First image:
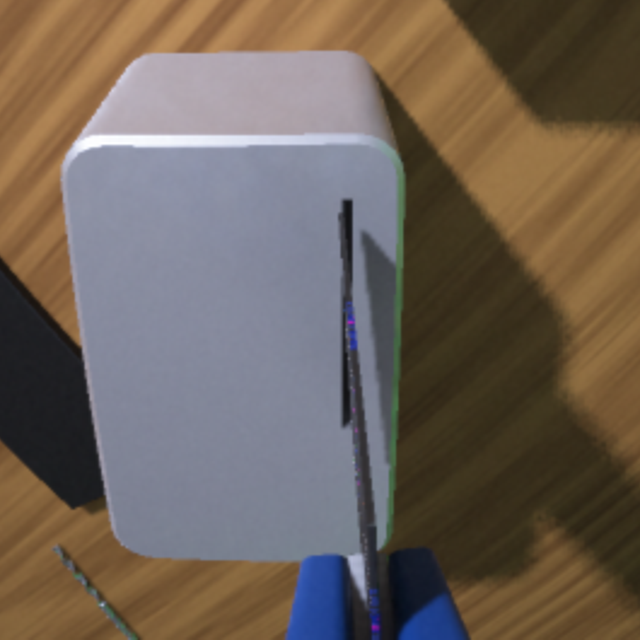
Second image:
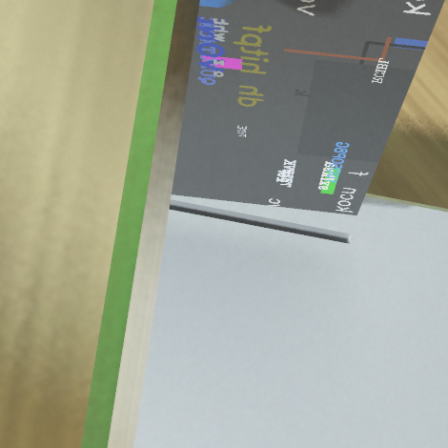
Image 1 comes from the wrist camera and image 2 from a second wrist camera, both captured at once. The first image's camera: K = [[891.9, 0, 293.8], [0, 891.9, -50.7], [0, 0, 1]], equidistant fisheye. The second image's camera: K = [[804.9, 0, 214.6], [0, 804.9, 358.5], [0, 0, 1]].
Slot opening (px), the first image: (347, 323)
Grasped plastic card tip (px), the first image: (348, 339)
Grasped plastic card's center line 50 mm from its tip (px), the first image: (362, 501)
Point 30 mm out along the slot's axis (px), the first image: (355, 413)
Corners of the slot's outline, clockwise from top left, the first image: (341, 201), (352, 200), (351, 427), (341, 427)
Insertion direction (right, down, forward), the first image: [0.01, -0.14, 0.99]
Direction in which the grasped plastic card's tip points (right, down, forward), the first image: [0.01, -0.07, 1.00]
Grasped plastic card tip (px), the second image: (210, 197)
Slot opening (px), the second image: (209, 211)
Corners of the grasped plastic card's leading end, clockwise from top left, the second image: (74, 179), (349, 210), (349, 215), (73, 184)
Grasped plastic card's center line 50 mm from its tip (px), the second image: (208, 19)
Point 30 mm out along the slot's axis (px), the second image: (220, 131)
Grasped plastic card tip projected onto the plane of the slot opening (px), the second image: (208, 211)
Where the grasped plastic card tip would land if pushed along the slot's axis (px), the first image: (347, 322)
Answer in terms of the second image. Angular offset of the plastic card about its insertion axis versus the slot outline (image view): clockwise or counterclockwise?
counterclockwise
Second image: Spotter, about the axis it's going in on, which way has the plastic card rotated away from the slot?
Counterclockwise
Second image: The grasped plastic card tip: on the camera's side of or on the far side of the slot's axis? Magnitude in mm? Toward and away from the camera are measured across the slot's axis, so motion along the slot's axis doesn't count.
0 mm
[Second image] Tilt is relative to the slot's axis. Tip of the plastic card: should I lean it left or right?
Left.
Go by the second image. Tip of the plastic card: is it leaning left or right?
Right.
